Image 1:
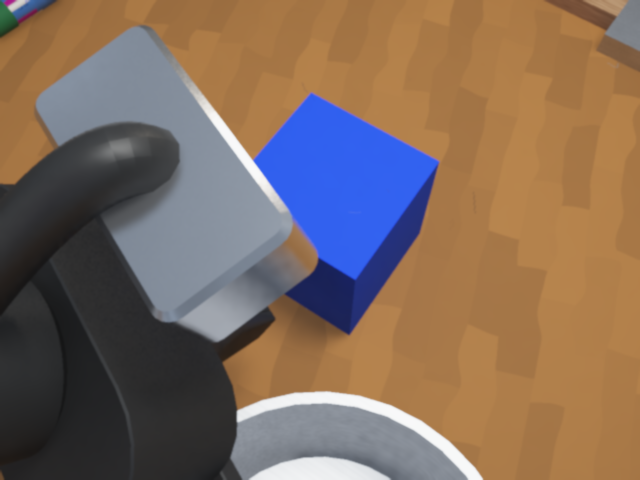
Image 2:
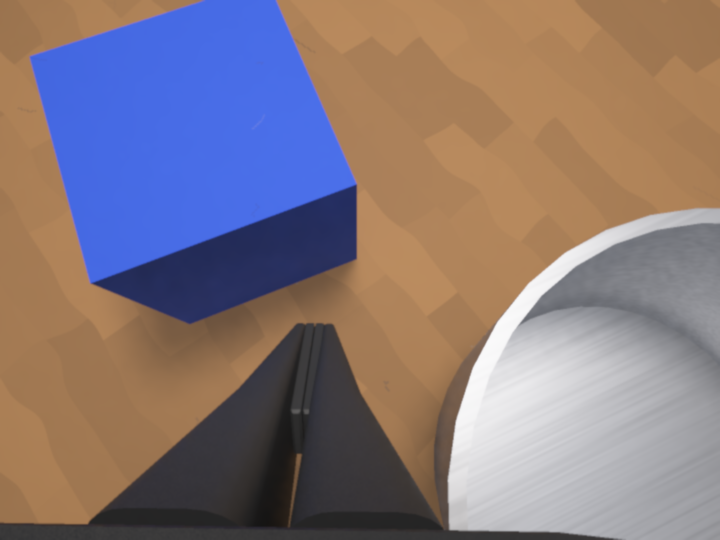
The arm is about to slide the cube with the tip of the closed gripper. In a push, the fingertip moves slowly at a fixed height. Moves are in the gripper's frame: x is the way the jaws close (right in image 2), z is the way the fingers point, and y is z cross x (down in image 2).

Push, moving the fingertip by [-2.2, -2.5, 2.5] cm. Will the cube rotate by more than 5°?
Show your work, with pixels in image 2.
The push goes from [316, 342] to [234, 200].
In image 2, it goes mostly up.
The center of mass is at [223, 176]. Projected to the push's height, it's at [200, 139].
The push's line passes through the center of mass.
Pushing up, through the center of mass, slides it with almost no turn.
Answer: No.

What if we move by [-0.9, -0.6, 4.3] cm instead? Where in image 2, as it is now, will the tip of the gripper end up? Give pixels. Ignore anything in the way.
[298, 237]

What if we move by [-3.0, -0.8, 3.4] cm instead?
[220, 243]
